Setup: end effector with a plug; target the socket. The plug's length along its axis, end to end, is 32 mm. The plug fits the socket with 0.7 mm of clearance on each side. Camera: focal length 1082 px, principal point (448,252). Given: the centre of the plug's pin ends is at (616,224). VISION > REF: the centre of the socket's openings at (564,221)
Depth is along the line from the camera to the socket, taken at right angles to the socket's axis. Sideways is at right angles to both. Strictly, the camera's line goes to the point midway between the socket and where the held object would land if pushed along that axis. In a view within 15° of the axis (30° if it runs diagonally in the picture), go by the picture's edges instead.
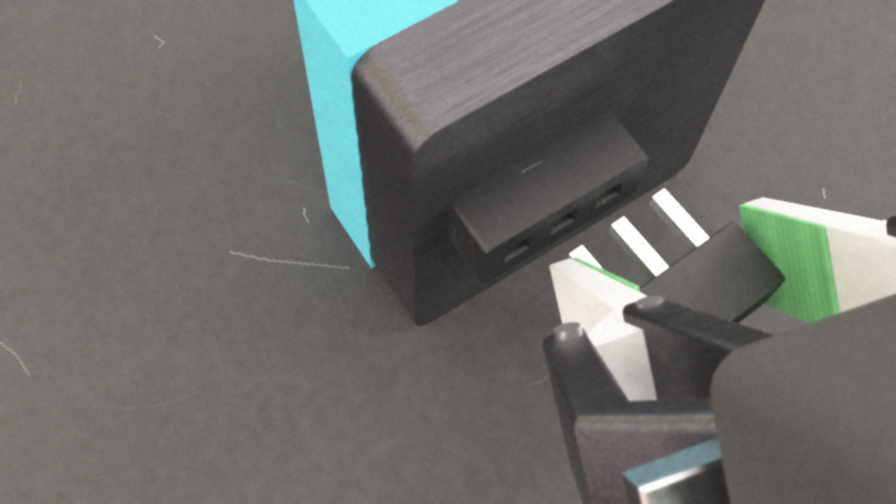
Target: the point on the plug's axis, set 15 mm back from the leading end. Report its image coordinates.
(660,275)

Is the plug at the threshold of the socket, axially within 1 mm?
no

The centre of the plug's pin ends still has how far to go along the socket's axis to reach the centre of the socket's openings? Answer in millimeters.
4.8 mm

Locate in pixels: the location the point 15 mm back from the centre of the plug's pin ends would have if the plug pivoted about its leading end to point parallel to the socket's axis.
(657,277)

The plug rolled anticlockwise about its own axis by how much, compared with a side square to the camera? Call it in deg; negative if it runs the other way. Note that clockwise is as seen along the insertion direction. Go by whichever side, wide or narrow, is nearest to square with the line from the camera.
-25.8

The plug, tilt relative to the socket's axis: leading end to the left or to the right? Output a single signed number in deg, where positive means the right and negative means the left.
-3.3

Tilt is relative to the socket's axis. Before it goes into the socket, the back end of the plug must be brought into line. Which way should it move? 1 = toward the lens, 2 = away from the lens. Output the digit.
1

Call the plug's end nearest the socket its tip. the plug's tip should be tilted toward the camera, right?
no

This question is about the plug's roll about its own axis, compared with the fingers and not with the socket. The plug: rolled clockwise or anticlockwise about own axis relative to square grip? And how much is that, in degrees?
0.7° anticlockwise

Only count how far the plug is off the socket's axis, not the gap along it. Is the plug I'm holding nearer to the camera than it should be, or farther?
It's farther than it should be.

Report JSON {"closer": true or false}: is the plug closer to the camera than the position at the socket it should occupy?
{"closer": false}
